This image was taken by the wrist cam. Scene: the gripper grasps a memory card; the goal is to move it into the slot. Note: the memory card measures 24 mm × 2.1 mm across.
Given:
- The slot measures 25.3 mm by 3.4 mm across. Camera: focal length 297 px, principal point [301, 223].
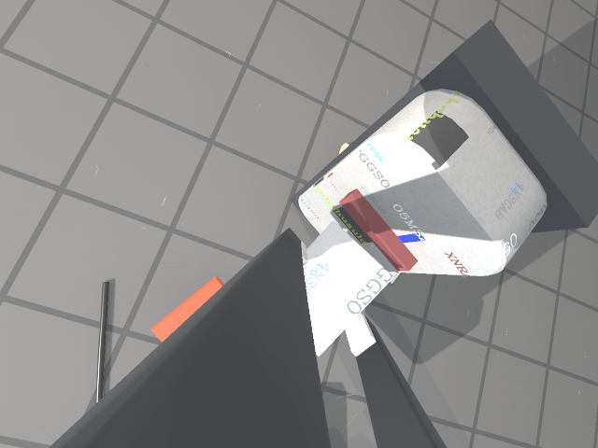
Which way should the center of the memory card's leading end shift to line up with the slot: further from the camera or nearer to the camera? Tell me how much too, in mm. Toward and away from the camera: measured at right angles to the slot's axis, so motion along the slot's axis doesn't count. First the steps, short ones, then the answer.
Leading end at [363, 248], slot at [373, 236]
Gap along the axis ≈ 5.3 mm
Pushed straight in, it lands at [375, 236]
Its miss has a component of 1.2 px nearer to the camera
Scale that way ≈ 1.45 px/mm
Offset = 1.2 / 1.45 = 0.8 mm
Final answer: 0.8 mm further

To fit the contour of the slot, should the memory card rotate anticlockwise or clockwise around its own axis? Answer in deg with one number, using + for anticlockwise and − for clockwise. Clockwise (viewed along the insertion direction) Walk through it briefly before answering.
Across its leading end, its midline runs from [333, 220] to [392, 275]
Matched to the slot, that would run from [333, 220] to [393, 276]
So it's rolled about 2° clockwise
Final answer: 2

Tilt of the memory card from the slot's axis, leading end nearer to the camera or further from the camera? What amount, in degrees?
19° nearer

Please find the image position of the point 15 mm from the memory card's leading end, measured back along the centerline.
[328, 287]

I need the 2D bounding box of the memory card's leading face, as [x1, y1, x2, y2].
[332, 220, 394, 276]

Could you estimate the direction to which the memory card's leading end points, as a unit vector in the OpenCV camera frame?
[0.68, -0.74, -0.03]

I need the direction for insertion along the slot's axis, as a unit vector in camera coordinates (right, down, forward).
[0.71, -0.65, 0.29]
